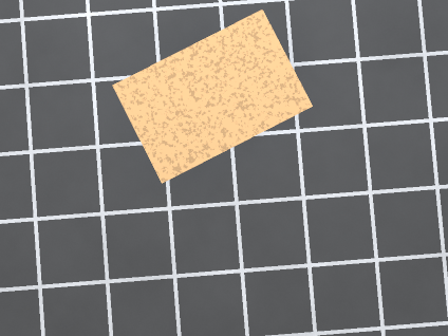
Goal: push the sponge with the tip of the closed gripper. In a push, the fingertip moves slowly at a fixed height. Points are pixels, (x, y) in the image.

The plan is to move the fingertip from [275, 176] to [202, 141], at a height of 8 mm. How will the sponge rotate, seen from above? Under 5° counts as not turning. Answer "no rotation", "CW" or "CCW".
CW
